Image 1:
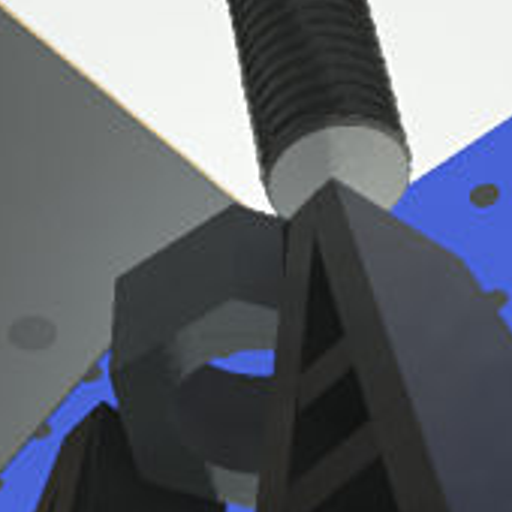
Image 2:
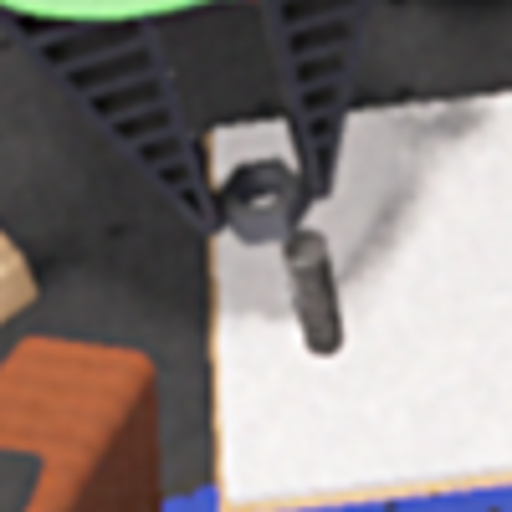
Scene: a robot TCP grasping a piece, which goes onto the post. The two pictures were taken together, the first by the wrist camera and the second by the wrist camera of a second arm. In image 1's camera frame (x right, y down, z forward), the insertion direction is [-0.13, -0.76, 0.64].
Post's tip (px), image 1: (338,180)
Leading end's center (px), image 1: (259,314)
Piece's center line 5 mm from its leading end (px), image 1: (259,372)
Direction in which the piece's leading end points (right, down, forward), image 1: [0.00, -0.72, 0.69]
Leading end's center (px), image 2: (267,216)
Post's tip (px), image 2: (304,246)
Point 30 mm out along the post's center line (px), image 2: (285,155)
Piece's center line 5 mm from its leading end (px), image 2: (262,199)
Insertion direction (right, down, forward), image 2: [0.01, 0.57, 0.82]
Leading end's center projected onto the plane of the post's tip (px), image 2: (273,241)
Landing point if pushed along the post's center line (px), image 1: (241,216)
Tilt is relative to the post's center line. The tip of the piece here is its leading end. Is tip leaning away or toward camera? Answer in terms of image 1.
away
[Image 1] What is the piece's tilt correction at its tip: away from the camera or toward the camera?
The tip needs 5° toward the camera.
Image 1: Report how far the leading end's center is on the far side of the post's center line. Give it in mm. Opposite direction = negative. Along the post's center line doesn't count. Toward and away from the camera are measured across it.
1.3
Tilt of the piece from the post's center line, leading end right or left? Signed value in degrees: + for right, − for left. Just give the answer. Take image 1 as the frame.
7
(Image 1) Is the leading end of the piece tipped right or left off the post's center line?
Right
